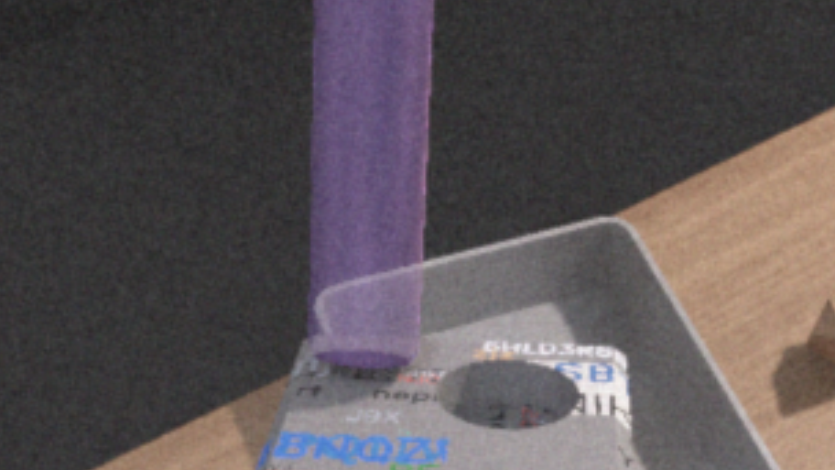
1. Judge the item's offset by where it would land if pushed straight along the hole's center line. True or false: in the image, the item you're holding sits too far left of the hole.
True
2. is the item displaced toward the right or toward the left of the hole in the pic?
toward the left
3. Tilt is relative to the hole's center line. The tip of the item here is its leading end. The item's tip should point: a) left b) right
b
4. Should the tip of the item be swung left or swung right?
It should be swung right.
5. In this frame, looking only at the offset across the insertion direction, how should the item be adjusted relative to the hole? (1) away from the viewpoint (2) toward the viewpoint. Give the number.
2
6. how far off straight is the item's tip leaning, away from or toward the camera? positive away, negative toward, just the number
-17.8°
